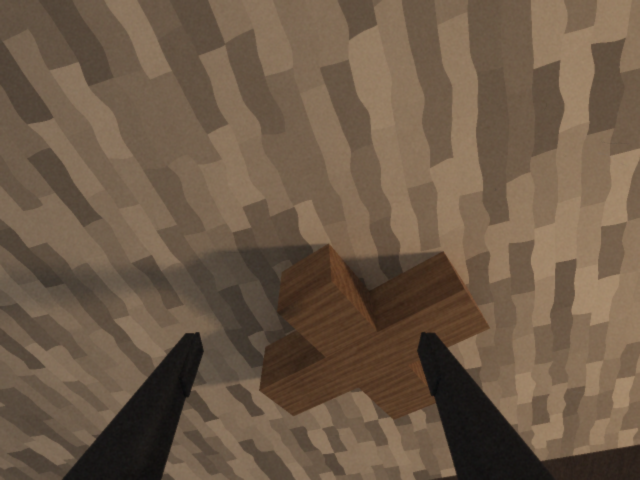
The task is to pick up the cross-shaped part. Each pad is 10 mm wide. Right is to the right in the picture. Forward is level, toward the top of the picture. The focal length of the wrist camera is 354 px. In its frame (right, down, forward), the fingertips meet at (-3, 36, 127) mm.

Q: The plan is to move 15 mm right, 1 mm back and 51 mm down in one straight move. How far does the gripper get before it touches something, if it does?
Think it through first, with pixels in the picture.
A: Path of the gripper's tip: (311, 341) to (343, 259)
Height above the table: 52 mm to 0 mm
After 25 mm, a finger hits the cross-shaped part at (429, 306).
Answer: About 25 mm

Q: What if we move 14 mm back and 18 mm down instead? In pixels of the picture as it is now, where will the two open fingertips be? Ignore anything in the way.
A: (219, 330) and (403, 330)

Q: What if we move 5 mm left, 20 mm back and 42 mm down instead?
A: (222, 302) and (381, 302)

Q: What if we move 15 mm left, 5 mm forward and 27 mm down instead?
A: (181, 282) and (369, 282)
